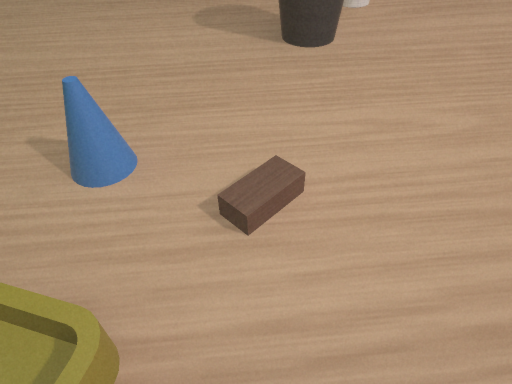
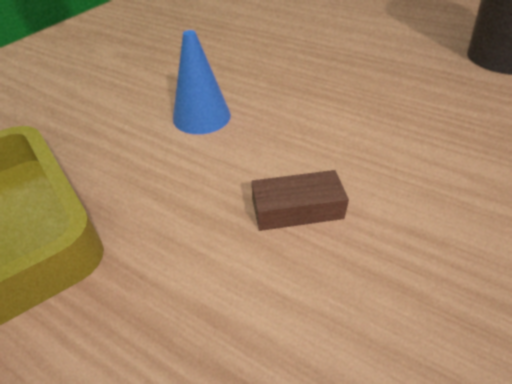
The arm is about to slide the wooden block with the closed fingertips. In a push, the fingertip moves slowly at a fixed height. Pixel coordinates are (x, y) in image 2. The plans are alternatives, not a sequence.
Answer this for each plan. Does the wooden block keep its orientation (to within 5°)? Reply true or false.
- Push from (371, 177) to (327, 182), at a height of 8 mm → false
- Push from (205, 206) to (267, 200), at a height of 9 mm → true
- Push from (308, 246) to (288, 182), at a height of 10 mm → false
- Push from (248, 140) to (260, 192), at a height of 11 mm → false
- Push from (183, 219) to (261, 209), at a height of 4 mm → true
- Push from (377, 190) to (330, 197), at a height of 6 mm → true
